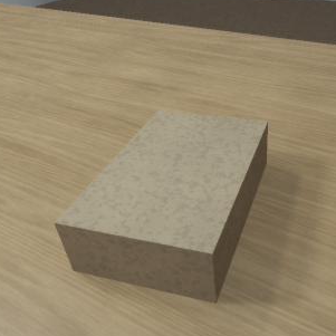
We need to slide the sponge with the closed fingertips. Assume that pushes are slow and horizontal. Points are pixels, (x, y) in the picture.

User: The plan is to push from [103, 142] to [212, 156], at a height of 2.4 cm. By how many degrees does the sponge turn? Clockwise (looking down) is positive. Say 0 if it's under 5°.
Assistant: 37
